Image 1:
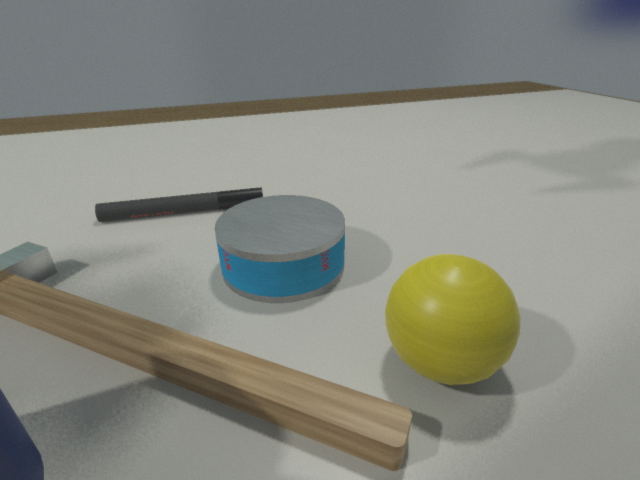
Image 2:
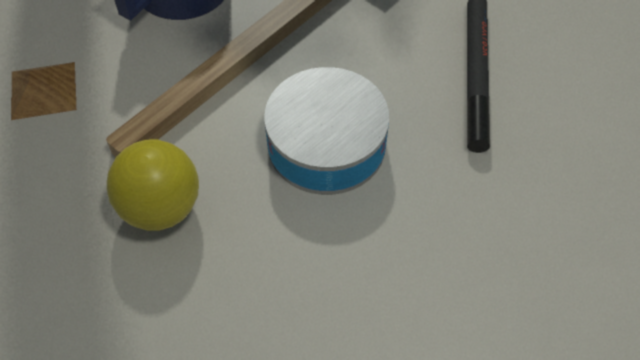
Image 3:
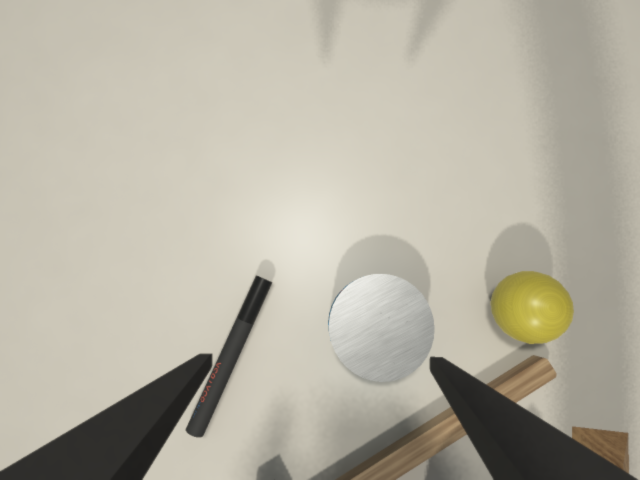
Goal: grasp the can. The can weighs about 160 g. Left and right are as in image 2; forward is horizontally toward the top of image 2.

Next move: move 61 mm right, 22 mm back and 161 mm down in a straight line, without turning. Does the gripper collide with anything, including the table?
No.
